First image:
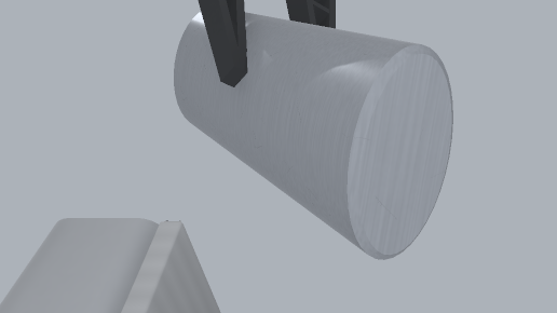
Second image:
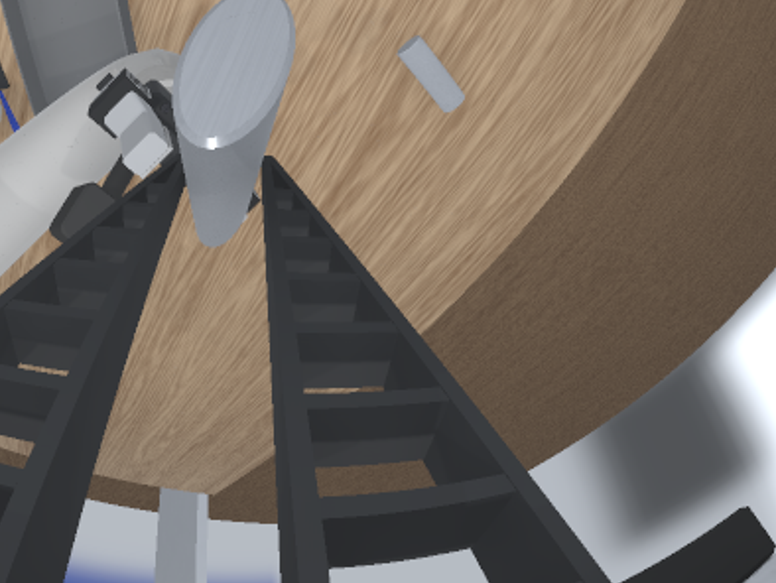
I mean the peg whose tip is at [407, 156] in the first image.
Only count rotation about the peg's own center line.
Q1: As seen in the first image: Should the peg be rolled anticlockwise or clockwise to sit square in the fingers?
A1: Clockwise

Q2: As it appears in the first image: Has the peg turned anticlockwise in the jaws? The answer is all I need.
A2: Yes

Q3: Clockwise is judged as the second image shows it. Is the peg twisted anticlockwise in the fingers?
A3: No

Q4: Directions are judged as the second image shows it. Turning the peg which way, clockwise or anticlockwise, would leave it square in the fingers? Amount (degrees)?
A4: Anticlockwise, 17.2 degrees
